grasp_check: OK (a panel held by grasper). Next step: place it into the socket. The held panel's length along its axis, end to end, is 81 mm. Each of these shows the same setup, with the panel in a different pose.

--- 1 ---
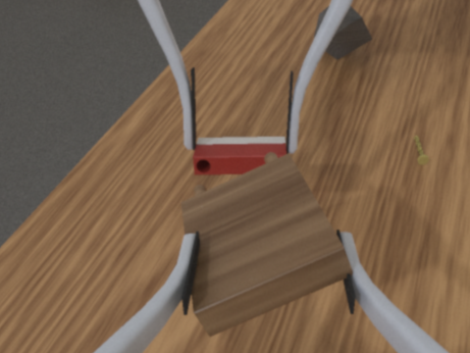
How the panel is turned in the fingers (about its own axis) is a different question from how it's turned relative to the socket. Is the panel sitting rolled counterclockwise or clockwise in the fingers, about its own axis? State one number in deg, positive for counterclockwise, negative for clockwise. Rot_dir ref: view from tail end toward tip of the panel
21

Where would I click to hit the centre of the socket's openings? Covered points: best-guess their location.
(239, 165)

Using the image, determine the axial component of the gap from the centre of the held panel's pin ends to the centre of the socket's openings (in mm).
13.2

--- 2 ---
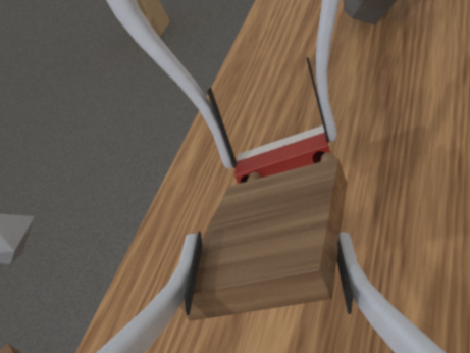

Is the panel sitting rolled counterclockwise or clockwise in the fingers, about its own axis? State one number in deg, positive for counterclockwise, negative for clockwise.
21

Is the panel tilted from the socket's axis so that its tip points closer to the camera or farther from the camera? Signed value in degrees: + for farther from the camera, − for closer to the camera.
-3

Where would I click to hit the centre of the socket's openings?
(282, 169)

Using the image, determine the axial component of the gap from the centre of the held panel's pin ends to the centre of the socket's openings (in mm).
3.2
